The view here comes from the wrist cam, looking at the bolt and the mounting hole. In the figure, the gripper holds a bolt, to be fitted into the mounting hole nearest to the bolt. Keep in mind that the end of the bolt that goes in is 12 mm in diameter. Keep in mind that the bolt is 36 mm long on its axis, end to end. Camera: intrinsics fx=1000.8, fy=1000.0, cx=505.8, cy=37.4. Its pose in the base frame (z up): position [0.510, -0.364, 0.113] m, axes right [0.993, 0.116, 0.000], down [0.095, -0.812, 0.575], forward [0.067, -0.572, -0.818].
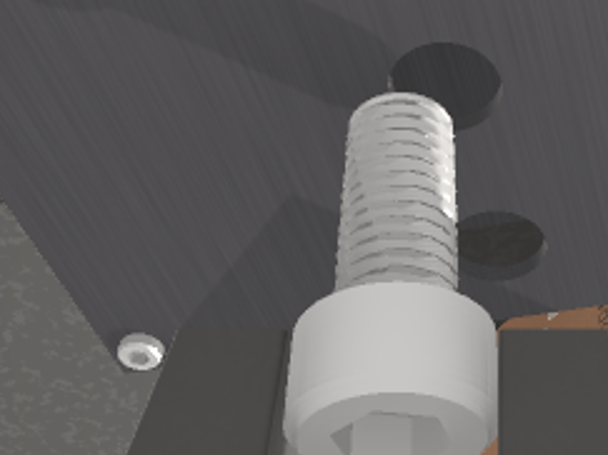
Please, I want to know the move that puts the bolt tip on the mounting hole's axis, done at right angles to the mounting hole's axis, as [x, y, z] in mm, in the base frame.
[4.5, 1.7, 0.0]
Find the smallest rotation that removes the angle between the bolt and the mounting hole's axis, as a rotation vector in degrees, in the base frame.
[-6, -4, 0]
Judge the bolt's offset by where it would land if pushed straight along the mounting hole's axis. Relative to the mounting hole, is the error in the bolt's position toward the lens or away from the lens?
Away from the lens
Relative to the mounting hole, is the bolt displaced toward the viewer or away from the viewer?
Away from the viewer
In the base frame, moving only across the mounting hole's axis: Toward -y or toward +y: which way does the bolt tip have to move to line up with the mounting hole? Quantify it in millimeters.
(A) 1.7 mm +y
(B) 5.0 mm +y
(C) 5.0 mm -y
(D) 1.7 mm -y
A
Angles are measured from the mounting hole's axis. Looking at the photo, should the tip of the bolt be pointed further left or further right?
It should be pointed further right.
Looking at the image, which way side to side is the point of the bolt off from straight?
Left
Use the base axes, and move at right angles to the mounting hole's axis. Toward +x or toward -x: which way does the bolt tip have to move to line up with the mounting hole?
+x
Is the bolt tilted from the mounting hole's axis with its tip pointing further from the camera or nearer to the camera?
Nearer
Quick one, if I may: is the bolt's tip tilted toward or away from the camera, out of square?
Toward
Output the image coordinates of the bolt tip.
[401, 127]
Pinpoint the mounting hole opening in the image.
[445, 88]
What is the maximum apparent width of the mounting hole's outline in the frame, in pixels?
113 px
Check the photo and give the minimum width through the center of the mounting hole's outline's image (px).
89 px
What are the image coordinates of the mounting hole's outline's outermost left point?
[388, 82]
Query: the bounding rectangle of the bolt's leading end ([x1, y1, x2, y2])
[349, 90, 452, 160]
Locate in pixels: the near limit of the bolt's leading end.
[404, 90]
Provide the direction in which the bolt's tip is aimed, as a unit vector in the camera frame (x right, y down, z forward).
[-0.06, -0.67, 0.74]
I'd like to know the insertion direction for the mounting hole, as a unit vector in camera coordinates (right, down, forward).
[0.00, -0.58, 0.82]
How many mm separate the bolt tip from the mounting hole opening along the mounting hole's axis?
5.4 mm
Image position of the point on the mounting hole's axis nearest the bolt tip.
[442, 118]
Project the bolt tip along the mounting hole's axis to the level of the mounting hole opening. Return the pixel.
[405, 96]
